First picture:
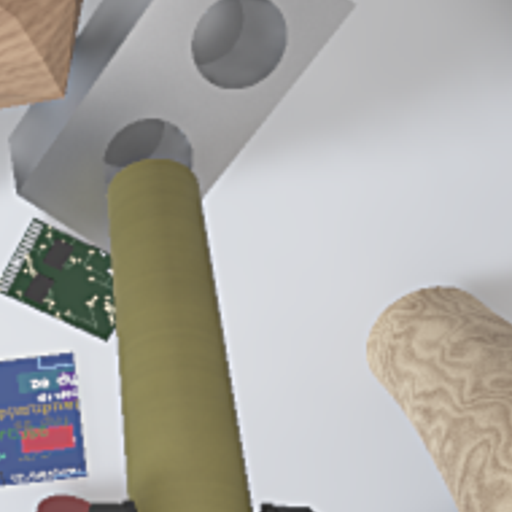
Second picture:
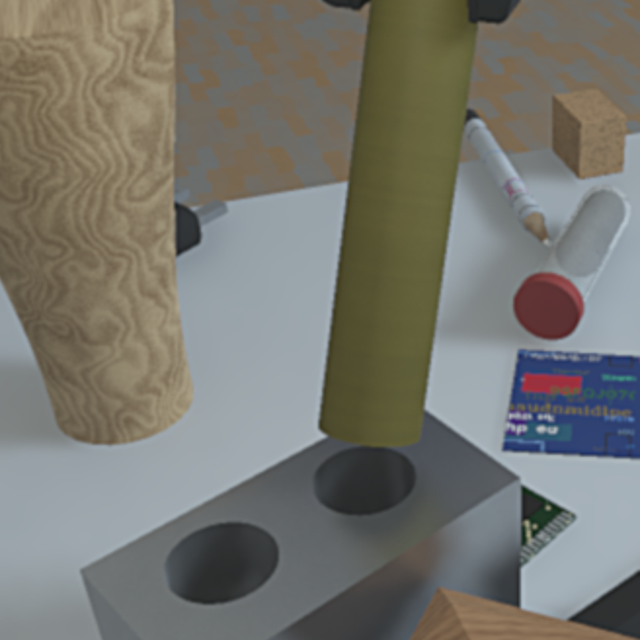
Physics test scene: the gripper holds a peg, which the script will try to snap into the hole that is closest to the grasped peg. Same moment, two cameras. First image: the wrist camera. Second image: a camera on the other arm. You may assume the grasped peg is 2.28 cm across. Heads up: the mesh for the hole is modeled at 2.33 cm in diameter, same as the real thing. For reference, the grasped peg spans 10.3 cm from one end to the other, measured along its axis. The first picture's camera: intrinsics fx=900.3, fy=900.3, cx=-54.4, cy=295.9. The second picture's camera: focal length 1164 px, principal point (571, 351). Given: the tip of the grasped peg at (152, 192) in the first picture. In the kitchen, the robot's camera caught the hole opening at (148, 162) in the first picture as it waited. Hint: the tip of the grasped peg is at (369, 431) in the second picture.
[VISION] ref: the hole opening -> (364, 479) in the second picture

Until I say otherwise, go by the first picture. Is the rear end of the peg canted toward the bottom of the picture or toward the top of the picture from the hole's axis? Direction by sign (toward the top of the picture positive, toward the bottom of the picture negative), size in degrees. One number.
-26.3
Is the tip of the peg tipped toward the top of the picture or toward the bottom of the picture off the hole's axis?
Up
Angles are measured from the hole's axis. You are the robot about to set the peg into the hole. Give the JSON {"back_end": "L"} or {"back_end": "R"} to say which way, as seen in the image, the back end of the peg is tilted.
{"back_end": "L"}
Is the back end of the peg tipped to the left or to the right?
left
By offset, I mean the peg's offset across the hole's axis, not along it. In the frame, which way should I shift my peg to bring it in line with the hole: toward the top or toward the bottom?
top
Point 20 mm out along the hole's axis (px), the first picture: (162, 184)
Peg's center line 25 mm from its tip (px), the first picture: (161, 265)
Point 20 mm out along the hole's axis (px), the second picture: (357, 410)
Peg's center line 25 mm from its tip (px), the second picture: (383, 322)
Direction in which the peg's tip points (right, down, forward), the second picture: [-0.16, 0.97, 0.18]
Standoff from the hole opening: 9.8 mm
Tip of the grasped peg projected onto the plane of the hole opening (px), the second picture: (372, 464)
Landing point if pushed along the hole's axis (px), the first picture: (145, 181)
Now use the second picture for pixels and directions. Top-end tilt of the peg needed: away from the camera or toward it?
The top end needs tilting 23.4° toward the camera.
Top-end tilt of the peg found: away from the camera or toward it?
The top end is tilted 23.4° away from the camera.
